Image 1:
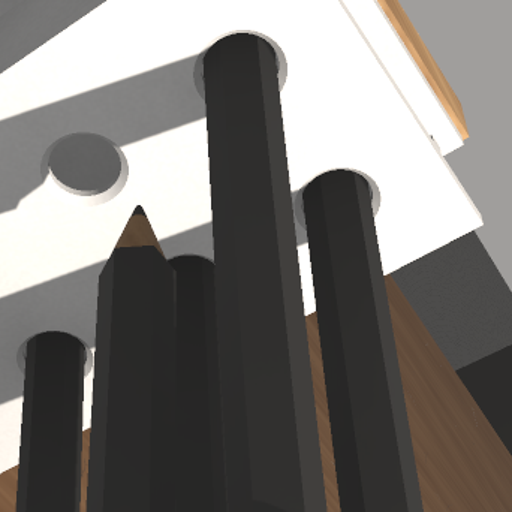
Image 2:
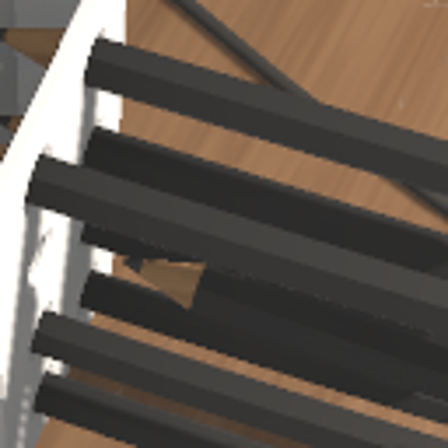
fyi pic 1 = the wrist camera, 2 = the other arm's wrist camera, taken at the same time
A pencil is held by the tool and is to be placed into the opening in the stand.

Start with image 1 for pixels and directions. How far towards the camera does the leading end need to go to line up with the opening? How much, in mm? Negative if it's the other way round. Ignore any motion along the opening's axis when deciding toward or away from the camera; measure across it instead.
-6.0
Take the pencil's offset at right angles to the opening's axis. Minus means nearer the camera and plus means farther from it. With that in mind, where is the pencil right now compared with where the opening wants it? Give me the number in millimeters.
-6.0 mm
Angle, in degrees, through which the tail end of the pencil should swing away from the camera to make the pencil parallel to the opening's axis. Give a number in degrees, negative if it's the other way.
2
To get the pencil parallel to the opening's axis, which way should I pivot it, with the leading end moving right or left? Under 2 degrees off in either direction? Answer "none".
none
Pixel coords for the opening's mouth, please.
(84, 170)
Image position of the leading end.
(139, 208)
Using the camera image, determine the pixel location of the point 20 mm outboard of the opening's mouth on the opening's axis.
(81, 253)
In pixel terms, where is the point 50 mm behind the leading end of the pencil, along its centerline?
(132, 455)
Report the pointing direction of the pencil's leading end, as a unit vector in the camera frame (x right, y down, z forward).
[0.02, -0.77, 0.64]
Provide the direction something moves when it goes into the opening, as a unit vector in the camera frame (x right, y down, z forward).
[0.00, -0.79, 0.61]
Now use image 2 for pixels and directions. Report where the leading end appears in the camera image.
(124, 261)
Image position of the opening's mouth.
(39, 261)
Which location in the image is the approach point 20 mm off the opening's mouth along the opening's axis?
(137, 294)
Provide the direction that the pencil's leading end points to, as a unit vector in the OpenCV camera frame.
[-0.91, -0.31, 0.28]
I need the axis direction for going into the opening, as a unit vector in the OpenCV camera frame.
[-0.92, -0.28, 0.26]
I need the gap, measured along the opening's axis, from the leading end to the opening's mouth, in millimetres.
16.9 mm
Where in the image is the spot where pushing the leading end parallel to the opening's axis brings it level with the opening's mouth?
(39, 233)
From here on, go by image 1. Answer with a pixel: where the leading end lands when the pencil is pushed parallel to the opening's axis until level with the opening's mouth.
(138, 138)
